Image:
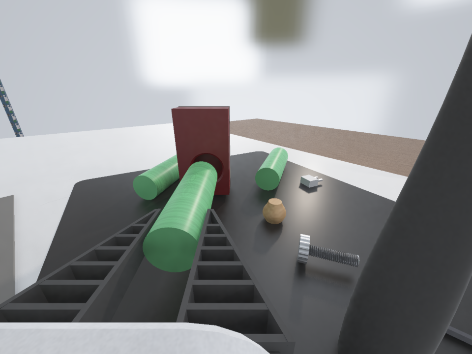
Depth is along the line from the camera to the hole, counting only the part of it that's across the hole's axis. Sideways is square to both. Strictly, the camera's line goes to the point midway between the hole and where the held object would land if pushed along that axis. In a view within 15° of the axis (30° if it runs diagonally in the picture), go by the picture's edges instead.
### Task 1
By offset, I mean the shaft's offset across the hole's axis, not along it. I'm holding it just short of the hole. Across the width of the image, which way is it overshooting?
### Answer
To the left.
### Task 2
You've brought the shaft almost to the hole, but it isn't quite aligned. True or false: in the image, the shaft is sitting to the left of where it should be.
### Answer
True
